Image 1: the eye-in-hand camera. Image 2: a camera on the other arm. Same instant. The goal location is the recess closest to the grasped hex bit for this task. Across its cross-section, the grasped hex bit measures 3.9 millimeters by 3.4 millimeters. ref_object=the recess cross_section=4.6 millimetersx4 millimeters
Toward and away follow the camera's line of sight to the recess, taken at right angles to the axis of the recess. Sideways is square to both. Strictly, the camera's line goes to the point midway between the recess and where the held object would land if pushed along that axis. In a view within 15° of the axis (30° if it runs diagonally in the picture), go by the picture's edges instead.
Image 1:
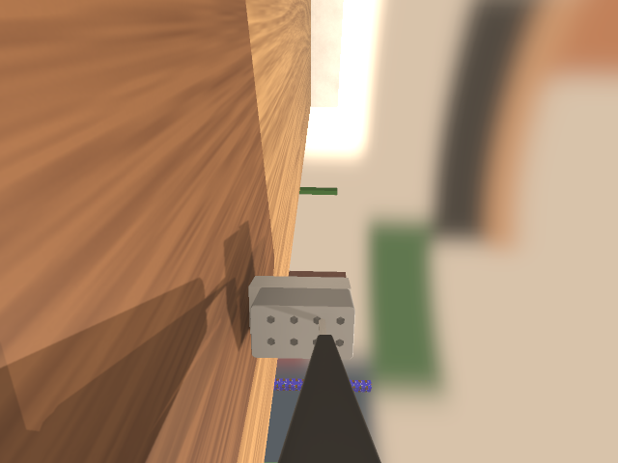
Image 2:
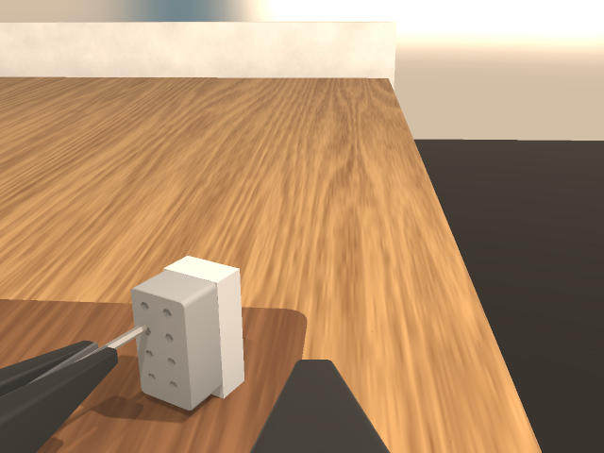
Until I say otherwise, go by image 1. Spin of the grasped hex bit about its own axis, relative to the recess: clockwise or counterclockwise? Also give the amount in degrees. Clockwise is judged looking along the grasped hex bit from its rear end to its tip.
Unclear from this view: probably between 21.0 degrees clockwise and 12.0 degrees counterclockwise. A closer look or another angle would help.
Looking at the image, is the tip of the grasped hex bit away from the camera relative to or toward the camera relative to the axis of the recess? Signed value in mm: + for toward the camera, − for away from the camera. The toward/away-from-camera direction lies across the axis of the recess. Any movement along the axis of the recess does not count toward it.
0.1
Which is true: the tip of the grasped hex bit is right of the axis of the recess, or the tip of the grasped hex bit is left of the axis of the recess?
Right
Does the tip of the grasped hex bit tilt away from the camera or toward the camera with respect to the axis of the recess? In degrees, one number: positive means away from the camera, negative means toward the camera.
-0.4
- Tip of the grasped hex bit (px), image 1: [322, 321]
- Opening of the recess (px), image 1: [317, 320]
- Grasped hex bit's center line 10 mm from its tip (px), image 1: [322, 333]
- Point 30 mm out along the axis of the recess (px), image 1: [316, 361]
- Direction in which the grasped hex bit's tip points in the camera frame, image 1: [-0.03, -0.21, 0.98]
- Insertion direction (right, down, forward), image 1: [0.00, -0.20, 0.98]
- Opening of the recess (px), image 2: [147, 330]
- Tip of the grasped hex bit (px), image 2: [144, 327]
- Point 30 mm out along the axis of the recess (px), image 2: [93, 364]
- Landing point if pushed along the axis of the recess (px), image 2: [146, 325]
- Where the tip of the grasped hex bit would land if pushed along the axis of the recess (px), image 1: [322, 320]
